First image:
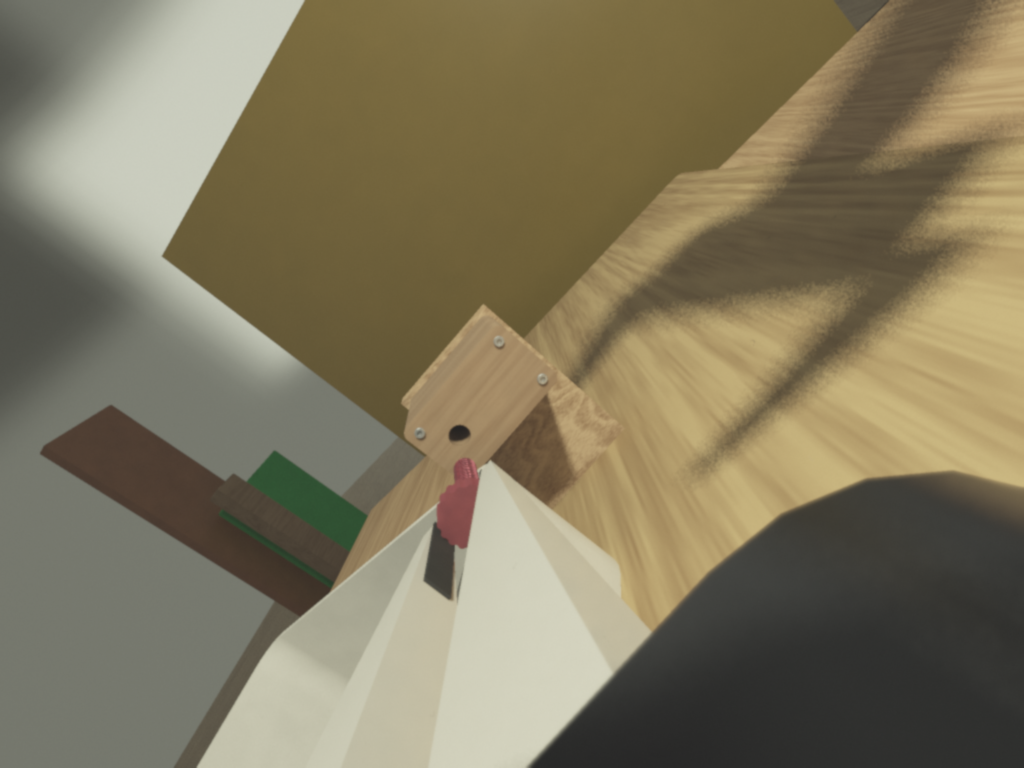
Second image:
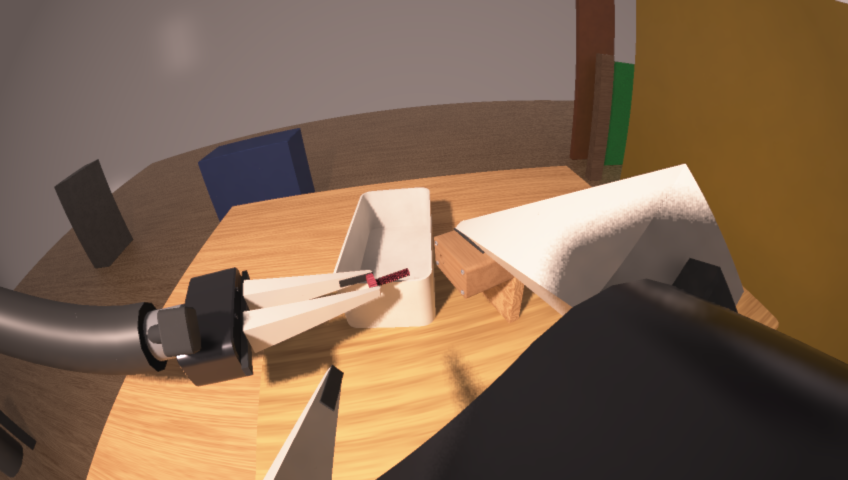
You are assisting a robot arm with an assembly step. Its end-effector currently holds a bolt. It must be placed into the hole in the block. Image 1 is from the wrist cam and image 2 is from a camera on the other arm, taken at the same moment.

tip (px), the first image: (465, 468)
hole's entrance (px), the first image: (459, 435)
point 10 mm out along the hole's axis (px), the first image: (460, 443)
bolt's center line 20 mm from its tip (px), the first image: (468, 491)
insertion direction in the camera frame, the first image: [-0.14, -0.20, 0.97]
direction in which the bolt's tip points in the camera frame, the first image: [-0.14, -0.20, 0.97]
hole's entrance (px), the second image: (442, 259)
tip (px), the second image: (408, 271)
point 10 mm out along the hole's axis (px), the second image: (432, 262)
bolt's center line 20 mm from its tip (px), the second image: (387, 278)
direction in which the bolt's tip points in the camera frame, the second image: [0.91, -0.29, 0.31]
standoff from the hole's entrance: 34 mm
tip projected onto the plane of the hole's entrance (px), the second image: (441, 259)
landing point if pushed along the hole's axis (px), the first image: (460, 438)
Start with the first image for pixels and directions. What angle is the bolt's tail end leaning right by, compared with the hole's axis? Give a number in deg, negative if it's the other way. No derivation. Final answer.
0.0
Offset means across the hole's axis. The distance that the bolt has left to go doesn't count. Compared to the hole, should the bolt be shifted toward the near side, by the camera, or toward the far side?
Toward the near side, 1 mm.
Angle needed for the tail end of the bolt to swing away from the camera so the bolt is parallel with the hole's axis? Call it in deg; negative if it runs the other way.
0.0
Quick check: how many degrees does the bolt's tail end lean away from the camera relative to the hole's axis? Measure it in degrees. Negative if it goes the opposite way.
0.0
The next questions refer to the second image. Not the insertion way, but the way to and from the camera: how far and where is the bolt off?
1 mm too far from the camera
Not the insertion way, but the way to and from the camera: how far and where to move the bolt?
1 mm closer to the camera
